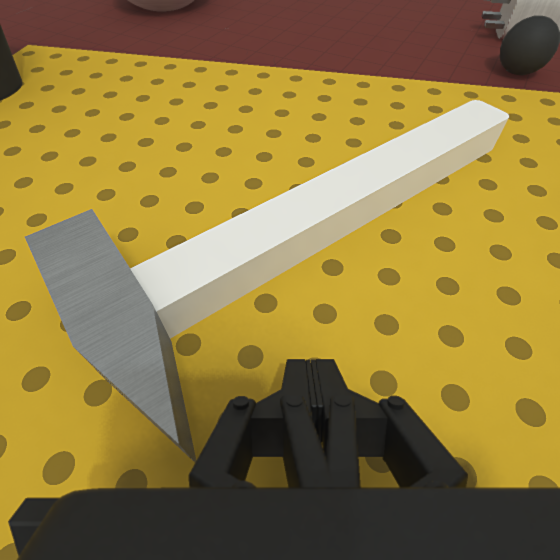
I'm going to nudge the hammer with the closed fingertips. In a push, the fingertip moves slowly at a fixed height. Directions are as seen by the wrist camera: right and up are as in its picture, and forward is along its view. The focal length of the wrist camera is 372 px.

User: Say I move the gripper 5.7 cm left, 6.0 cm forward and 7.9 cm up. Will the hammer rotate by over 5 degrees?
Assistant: Yes

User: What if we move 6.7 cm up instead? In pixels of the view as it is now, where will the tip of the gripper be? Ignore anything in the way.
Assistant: (310, 191)
